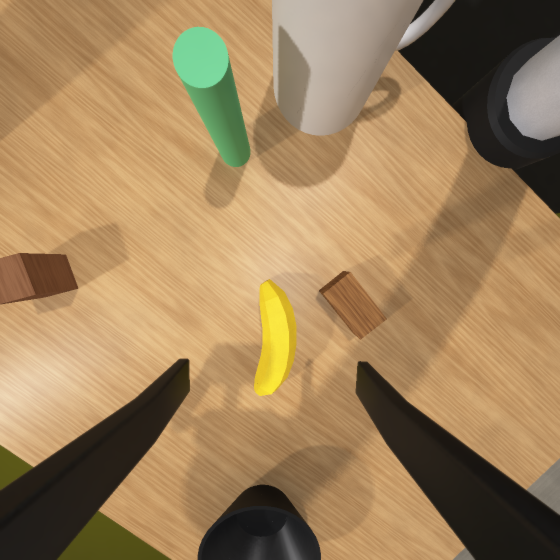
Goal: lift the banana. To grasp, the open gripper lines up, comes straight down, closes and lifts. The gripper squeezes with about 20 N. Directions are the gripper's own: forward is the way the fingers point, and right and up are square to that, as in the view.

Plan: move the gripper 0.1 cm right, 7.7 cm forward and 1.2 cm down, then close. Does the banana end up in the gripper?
Yes.

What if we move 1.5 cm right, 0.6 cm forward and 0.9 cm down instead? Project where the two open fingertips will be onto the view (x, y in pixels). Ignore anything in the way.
[220, 384] and [376, 386]

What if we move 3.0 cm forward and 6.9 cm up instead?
[208, 248] and [344, 251]
